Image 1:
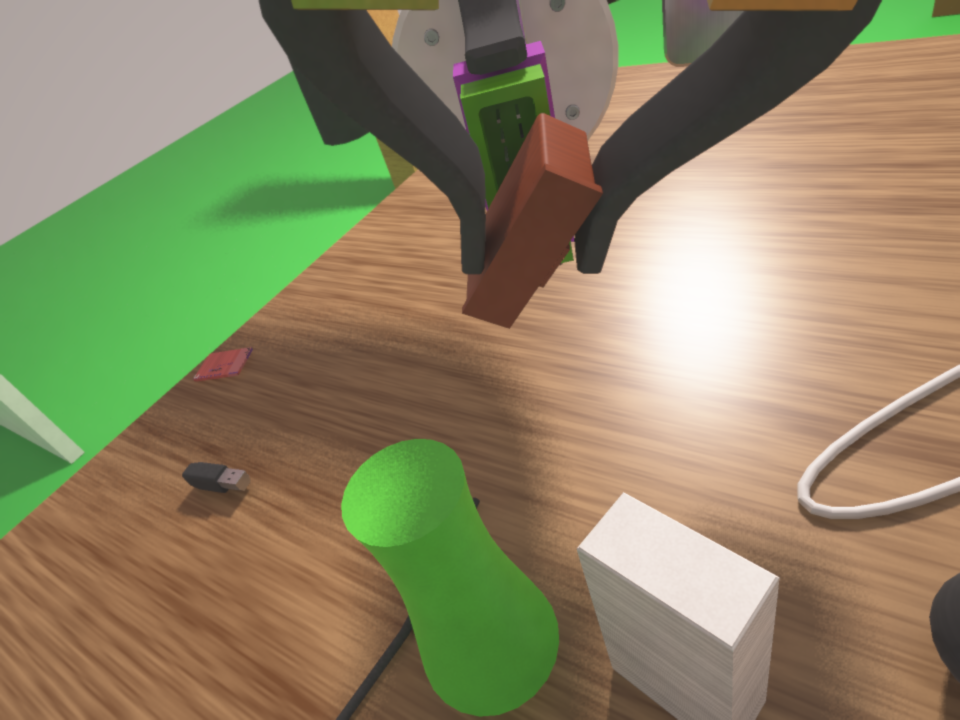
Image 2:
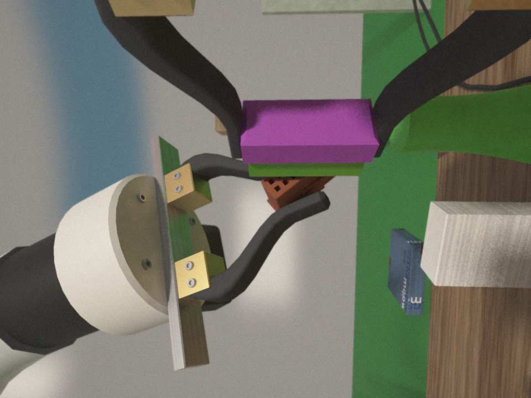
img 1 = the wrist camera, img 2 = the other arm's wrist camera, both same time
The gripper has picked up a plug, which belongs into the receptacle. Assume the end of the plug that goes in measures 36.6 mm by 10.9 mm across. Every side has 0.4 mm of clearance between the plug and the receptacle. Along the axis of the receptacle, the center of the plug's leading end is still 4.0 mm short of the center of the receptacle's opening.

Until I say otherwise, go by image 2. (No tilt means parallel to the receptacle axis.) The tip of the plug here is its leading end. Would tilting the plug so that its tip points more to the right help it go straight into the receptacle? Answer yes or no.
yes
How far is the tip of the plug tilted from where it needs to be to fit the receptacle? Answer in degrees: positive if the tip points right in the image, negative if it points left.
-8°
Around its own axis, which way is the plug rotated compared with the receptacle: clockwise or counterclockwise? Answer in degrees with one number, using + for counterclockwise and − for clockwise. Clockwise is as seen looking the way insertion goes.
-37
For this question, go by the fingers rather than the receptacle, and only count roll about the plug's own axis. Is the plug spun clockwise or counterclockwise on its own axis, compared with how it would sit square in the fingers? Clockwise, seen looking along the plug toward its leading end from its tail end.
clockwise
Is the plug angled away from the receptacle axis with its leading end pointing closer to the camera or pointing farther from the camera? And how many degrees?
6° closer
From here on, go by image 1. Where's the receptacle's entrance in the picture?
(522, 187)
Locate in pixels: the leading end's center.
(523, 194)
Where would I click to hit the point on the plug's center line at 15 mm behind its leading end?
(524, 238)
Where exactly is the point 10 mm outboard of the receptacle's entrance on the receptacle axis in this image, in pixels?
(525, 206)
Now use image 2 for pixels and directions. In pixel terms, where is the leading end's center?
(302, 163)
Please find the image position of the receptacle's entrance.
(303, 158)
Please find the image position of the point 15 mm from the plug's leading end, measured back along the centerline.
(305, 179)
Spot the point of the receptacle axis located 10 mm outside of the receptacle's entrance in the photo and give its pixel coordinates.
(301, 171)
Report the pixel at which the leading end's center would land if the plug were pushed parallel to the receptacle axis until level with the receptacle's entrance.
(303, 157)
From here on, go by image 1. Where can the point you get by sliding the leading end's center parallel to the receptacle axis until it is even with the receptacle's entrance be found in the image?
(521, 187)
